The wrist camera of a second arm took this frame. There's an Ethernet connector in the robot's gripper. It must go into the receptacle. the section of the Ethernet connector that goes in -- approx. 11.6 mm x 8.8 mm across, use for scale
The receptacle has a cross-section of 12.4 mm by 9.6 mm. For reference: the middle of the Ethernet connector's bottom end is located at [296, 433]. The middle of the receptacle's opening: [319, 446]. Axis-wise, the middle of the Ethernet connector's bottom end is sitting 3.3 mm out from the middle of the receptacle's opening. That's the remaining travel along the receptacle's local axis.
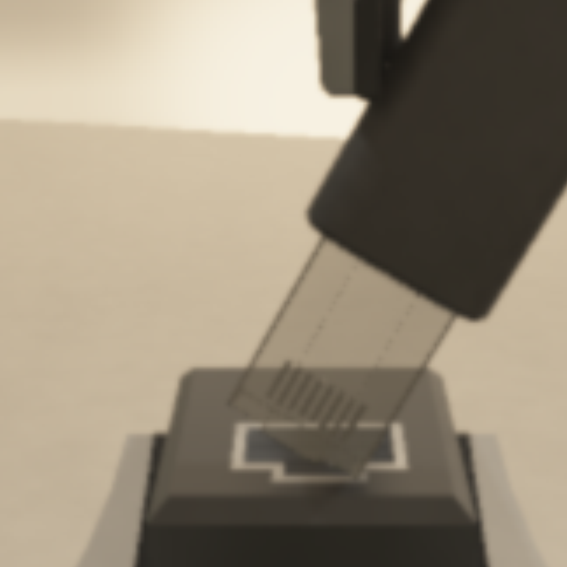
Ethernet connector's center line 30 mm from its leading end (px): [498, 92]
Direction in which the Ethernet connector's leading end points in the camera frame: [-0.49, 0.83, 0.26]
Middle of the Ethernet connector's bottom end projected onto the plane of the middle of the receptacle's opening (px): [297, 471]
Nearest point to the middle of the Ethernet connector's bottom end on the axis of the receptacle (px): [319, 409]
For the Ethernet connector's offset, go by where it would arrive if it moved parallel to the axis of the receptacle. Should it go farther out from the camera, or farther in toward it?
Farther out from the camera, 5 mm.
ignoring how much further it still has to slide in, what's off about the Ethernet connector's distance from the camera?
it's too close
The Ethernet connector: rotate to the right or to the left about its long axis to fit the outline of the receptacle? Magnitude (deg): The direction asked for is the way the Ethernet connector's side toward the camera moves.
Right, 10°
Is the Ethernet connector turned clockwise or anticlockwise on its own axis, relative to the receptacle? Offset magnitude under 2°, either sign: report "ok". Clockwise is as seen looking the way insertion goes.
Clockwise
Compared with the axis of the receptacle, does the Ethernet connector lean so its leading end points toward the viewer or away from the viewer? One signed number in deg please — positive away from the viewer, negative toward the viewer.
-7
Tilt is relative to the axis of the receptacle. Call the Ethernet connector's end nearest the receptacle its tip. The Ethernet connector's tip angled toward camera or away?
toward
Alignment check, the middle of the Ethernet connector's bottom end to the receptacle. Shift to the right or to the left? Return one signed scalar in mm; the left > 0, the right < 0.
-2
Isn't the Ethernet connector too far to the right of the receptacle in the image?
No
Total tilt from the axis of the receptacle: 30°
